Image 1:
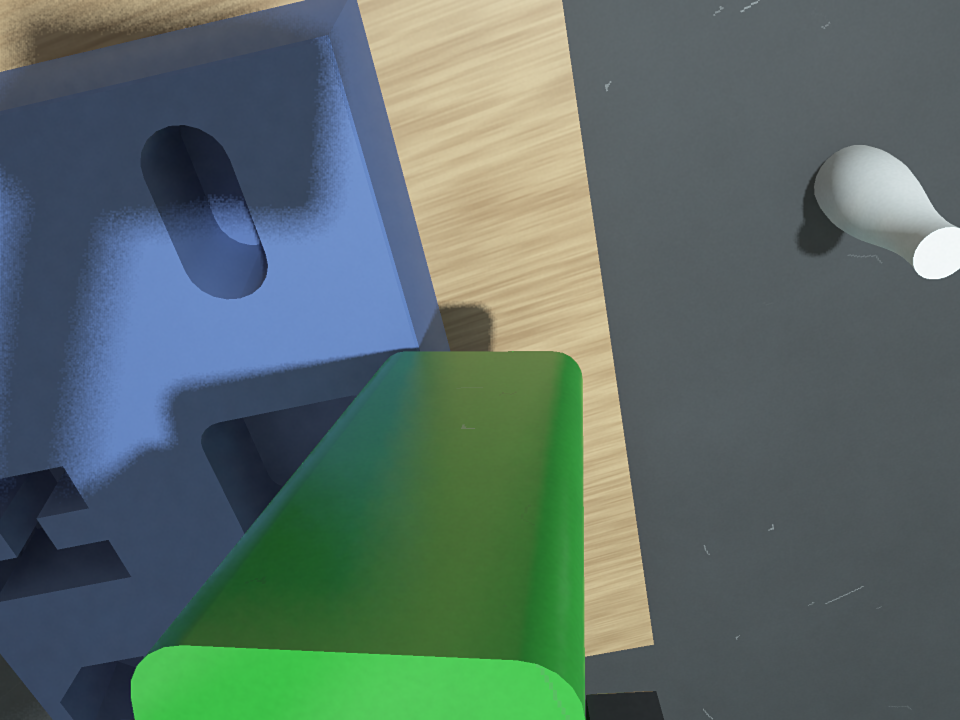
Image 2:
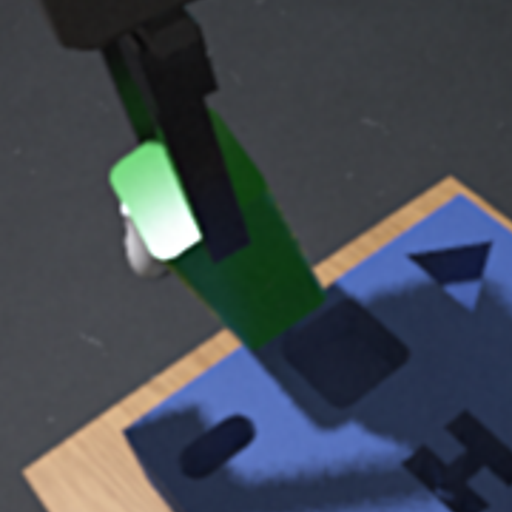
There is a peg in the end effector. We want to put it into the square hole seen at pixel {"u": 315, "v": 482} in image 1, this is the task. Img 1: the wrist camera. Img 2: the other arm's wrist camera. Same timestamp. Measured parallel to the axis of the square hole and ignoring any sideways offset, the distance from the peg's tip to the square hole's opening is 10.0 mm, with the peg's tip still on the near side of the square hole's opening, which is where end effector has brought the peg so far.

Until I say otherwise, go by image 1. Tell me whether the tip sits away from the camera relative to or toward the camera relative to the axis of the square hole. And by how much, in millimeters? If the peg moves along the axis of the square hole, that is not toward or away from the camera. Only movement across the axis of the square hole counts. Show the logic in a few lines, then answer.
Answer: Image 1: tip at [482, 447], square hole at [315, 482]
Image 2: tip at [264, 289], square hole at [345, 351]
Let g be the gap along the axis, d the offset away from image 1's camera, and s the offset to the right in image 1
s ≈ 32.1 mm
In image 1 it looks -11.0 mm out along the axis: 0.65 g + 0.75 d - 0.11 s = -11.0
In image 2 it looks -29.5 mm across the axis (right is positive): 0.93 d - 0.38 s = -29.5
Solving: g = 10.0 mm, d = -18.6 mm
Answer: 18.6 mm toward

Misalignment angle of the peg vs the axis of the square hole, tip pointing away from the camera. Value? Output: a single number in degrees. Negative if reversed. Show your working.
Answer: If it were straight, the peg would be seen about 38° from end-on
It's seen about 23° from end-on
Its rear end leans 38 - 23 = 15° toward the camera, so its tip points away from the camera
Answer: 15

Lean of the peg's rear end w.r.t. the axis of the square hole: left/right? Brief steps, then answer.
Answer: Tip at [482, 447]
50 mm back along its center line: [438, 592]
If it were straight, that would be at [501, 674]
The difference has a component of 71.2 px left
At about 7.49 px/mm, that's 71.2 / 7.49 = 9.5 mm
Its rear end leans asin(9.5 / 50) = 11° that way, so its tip points right
Answer: left

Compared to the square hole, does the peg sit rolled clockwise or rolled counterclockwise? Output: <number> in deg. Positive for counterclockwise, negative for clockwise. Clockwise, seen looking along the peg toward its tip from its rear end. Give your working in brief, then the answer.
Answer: Across its tip, its midline runs from [384, 446] to [582, 448]
Matched to the square hole, that would run from [386, 460] to [581, 433]
So it's rolled about 9° clockwise
Answer: -9

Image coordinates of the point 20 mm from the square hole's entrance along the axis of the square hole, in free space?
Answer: [302, 552]

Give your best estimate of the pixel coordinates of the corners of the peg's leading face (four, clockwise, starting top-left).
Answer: [378, 351], [582, 351], [582, 540], [390, 534]

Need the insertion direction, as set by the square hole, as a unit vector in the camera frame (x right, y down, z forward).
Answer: [-0.05, -0.53, 0.85]

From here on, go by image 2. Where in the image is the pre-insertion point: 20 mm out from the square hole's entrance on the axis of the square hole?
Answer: [343, 320]

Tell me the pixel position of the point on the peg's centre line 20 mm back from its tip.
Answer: [250, 269]

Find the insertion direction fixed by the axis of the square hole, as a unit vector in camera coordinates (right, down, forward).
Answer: [0.00, 0.59, 0.81]

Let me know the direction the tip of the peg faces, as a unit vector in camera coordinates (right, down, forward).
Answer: [0.15, 0.33, 0.93]

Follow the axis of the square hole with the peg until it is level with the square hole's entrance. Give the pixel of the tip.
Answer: [267, 304]

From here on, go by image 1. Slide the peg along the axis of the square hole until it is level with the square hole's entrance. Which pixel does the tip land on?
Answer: [479, 416]

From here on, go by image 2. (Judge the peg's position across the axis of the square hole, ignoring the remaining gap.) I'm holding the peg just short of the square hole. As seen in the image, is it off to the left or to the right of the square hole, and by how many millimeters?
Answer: To the left, 27.6 mm

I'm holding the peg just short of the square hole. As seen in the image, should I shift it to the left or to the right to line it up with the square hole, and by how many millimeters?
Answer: To the right, 27.6 mm

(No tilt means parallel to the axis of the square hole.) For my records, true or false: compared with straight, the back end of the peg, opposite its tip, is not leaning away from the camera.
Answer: True

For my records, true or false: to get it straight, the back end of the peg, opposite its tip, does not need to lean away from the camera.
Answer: False
